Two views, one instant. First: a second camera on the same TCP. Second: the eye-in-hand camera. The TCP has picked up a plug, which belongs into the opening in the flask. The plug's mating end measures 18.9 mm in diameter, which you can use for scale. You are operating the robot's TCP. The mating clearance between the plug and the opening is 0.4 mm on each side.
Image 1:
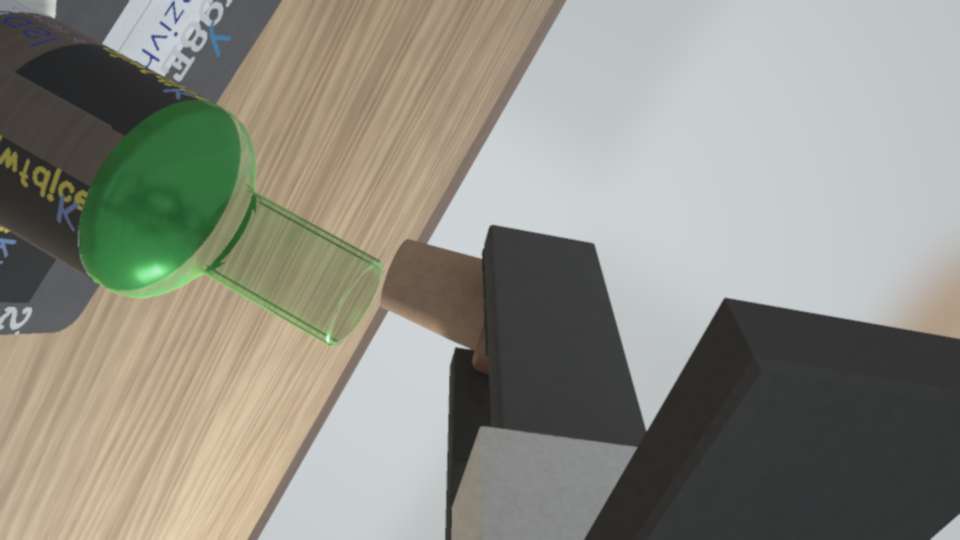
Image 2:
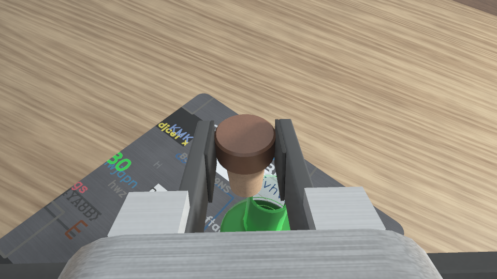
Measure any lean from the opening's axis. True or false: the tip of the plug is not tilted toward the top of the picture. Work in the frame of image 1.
True
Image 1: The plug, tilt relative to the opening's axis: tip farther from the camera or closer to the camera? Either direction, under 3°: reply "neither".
neither
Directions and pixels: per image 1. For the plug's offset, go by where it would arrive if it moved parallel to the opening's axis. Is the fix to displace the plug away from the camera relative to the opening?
Yes
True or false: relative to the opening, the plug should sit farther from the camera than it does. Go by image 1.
True
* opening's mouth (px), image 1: [357, 304]
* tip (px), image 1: [395, 273]
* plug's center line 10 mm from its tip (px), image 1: [438, 289]
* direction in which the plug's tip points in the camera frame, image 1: [-0.93, -0.34, 0.10]
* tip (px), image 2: [246, 184]
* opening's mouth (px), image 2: [270, 192]
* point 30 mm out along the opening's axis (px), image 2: [279, 158]
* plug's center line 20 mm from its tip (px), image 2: [245, 157]
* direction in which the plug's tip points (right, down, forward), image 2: [0.01, 0.72, 0.70]
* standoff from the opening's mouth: 6 mm
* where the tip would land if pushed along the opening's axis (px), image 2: [245, 190]
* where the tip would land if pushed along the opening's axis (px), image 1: [370, 259]
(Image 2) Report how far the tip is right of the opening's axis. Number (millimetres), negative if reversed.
-13
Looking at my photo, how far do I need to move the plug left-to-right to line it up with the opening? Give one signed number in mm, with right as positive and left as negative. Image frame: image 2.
+13 mm
